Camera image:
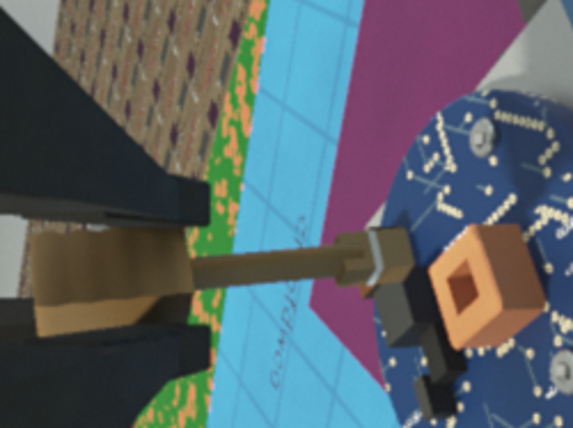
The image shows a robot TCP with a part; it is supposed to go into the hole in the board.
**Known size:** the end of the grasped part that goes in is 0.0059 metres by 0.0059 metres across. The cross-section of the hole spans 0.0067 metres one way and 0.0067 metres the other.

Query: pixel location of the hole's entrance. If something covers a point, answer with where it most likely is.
(462, 287)

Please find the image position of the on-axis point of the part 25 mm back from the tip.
(234, 270)

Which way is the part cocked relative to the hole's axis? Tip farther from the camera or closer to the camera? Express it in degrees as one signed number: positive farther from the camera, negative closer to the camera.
-11

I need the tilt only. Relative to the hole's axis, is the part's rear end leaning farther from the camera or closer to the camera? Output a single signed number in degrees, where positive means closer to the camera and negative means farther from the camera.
-11

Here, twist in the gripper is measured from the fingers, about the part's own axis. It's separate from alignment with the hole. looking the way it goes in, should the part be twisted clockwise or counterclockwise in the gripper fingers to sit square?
clockwise

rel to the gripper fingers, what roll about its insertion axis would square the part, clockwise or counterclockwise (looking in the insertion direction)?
clockwise

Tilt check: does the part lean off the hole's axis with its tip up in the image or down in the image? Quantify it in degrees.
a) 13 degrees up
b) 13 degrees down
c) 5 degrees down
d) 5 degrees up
d

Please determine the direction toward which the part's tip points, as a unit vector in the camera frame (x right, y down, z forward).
[0.98, -0.09, 0.20]

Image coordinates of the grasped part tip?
(404, 254)

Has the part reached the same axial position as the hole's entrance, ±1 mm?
no

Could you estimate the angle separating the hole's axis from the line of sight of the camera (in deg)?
56

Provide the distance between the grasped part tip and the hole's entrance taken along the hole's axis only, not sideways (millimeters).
12

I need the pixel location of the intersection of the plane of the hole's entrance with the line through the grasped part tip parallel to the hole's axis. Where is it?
(475, 254)

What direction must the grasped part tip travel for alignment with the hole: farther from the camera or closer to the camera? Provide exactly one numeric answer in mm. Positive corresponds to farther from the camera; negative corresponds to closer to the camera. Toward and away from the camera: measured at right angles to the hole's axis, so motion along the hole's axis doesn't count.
4

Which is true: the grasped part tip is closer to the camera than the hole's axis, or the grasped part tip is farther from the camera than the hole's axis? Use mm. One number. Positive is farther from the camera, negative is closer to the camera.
-4
